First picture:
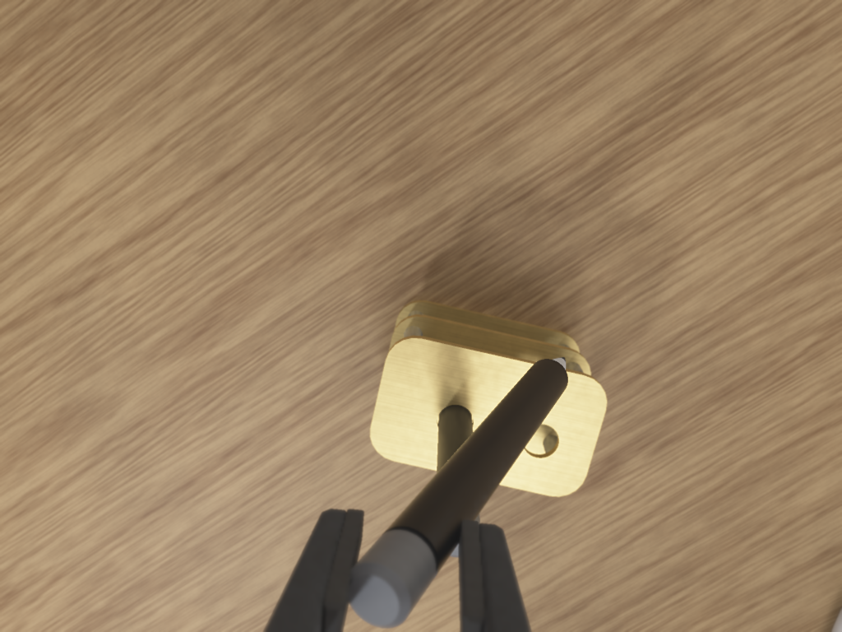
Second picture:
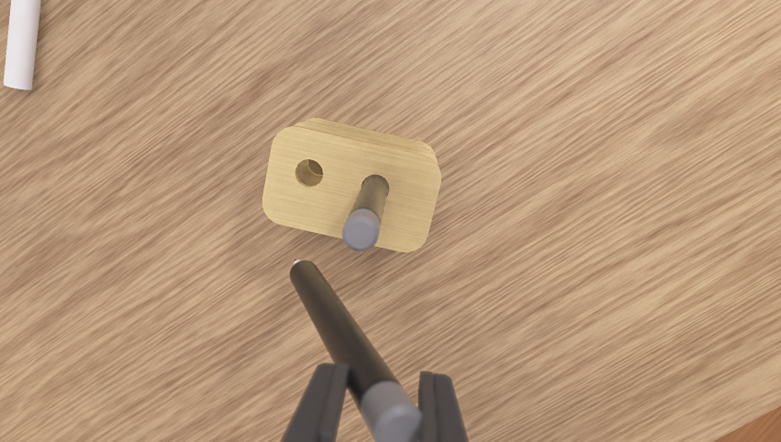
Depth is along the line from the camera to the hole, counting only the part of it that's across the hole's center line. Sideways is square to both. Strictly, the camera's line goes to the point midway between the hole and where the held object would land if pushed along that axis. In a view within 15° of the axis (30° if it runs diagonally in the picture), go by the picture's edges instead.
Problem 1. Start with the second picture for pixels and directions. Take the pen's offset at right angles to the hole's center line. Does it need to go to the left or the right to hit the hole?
right
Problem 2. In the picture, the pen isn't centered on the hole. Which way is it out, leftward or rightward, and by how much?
Leftward, 2.7 mm
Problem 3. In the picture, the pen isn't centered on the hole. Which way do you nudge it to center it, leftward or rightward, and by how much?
Rightward, 2.7 mm
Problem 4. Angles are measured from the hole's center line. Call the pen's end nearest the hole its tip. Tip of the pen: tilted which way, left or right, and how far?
21° to the left
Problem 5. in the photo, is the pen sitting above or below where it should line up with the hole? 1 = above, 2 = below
2
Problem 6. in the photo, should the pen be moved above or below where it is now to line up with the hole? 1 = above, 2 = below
1
